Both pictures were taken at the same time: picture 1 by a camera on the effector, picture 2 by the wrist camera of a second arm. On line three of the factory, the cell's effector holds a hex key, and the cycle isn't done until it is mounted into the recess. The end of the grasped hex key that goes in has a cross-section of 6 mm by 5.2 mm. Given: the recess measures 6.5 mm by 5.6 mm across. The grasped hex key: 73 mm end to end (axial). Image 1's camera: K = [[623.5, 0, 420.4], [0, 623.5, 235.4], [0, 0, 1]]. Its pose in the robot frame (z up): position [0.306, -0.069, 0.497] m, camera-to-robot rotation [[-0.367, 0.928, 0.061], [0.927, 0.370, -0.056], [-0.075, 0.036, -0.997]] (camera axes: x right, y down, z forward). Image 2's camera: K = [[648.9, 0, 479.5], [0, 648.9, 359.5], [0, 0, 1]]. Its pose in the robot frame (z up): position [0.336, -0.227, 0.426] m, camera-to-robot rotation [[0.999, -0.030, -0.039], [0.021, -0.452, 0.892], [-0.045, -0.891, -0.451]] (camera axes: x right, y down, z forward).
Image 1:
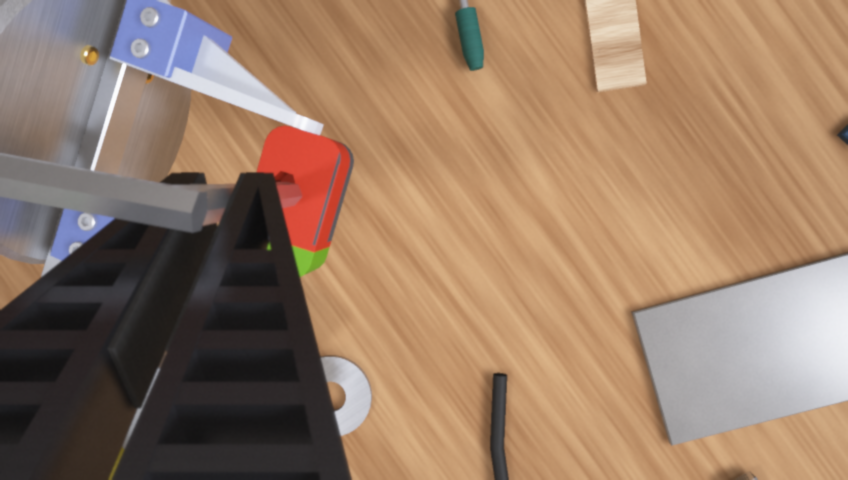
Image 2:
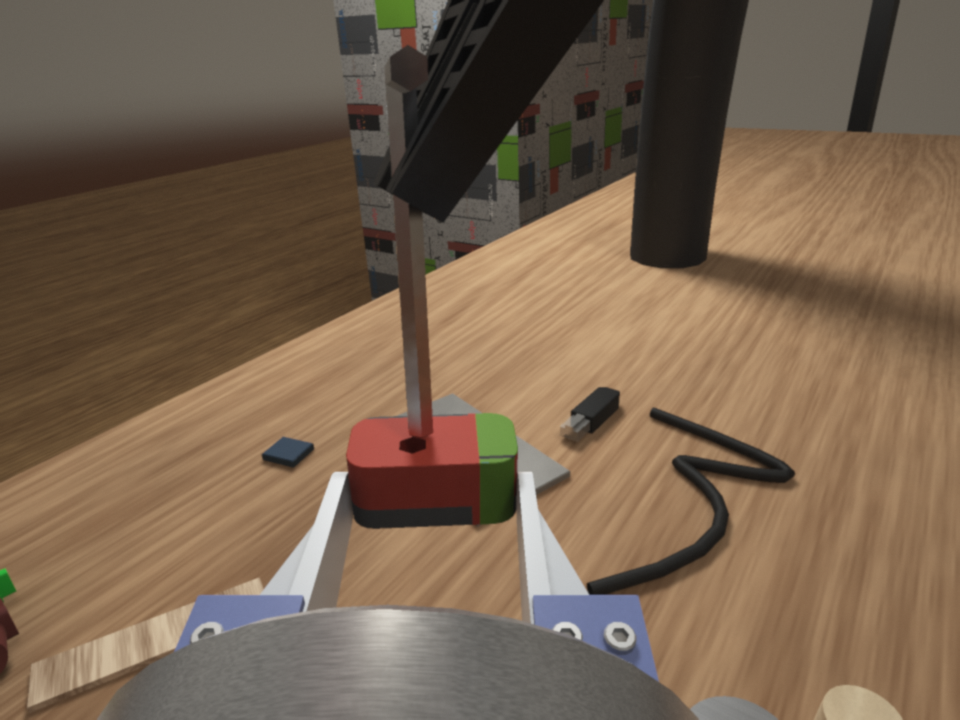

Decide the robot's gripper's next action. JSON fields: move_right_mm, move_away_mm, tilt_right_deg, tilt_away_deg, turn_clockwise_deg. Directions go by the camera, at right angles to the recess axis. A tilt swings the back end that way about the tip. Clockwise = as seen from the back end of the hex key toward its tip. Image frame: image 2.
{"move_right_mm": -1.9, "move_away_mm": -2.6, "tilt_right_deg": 0, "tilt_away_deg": -6, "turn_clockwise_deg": 6}
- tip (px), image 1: (290, 193)
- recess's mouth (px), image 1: (283, 183)
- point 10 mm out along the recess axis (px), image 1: (270, 183)
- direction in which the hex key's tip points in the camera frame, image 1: [0.00, -0.09, 1.00]
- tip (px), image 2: (420, 432)
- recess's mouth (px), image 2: (412, 444)
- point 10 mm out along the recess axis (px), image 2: (410, 404)
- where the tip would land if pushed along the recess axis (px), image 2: (421, 437)
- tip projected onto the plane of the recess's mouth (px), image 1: (292, 193)

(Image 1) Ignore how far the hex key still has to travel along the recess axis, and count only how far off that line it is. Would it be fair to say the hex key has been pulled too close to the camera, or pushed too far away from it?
pulled

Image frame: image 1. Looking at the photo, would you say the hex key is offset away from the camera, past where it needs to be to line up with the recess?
No

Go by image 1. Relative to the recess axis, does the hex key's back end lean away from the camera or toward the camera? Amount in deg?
toward, 6 degrees

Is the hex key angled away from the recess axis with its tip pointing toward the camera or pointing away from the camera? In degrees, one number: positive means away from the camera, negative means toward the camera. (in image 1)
6
